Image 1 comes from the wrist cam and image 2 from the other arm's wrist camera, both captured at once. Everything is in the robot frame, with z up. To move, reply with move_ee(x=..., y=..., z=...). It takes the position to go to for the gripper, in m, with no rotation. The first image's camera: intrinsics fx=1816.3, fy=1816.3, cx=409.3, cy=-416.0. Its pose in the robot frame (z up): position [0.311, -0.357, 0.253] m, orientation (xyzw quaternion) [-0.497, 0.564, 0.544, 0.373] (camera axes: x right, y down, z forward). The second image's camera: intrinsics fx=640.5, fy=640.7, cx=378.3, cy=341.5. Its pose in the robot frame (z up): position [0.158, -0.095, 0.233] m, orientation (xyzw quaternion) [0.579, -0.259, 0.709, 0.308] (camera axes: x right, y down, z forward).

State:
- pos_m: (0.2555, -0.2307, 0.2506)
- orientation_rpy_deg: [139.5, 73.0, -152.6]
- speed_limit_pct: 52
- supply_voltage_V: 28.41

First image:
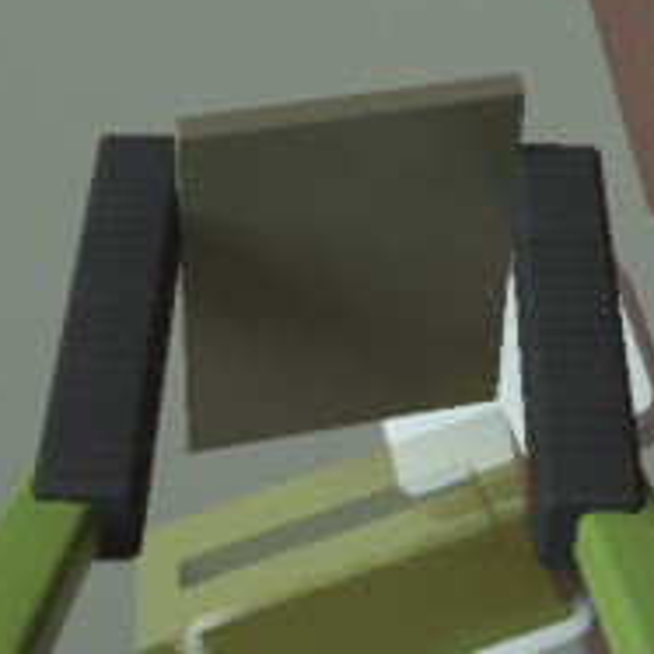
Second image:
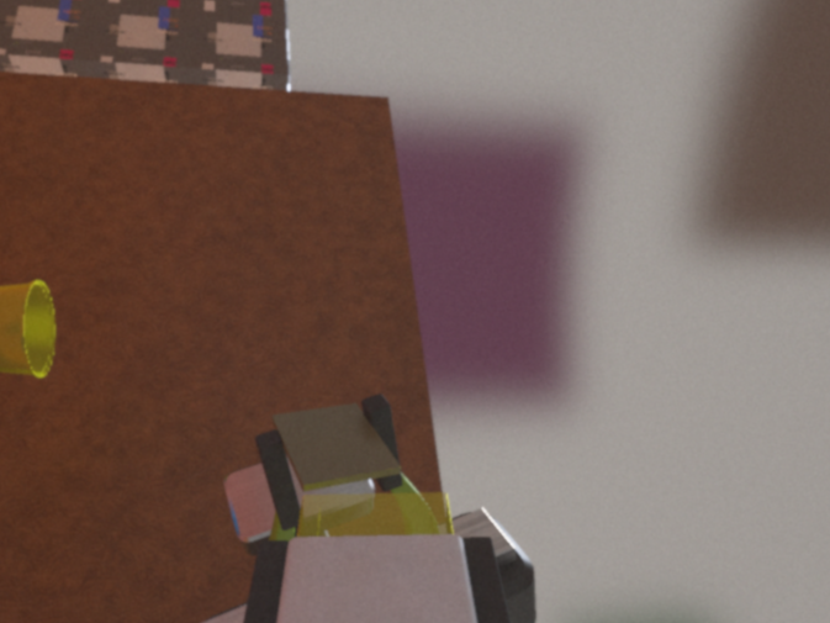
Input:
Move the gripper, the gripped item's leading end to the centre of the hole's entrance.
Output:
move_ee(x=0.2459, y=-0.2281, z=0.2541)

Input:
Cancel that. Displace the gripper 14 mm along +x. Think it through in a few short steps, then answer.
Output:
Now at (0.2555, -0.2307, 0.2506)
Move by (0.0140, 0.0000, 0.0000)
x: 0.2555 + 0.0140 = 0.2695
y: -0.2307 + 0.0000 = -0.2307
z: 0.2506 + 0.0000 = 0.2506
Final answer: move_ee(x=0.2695, y=-0.2307, z=0.2506)
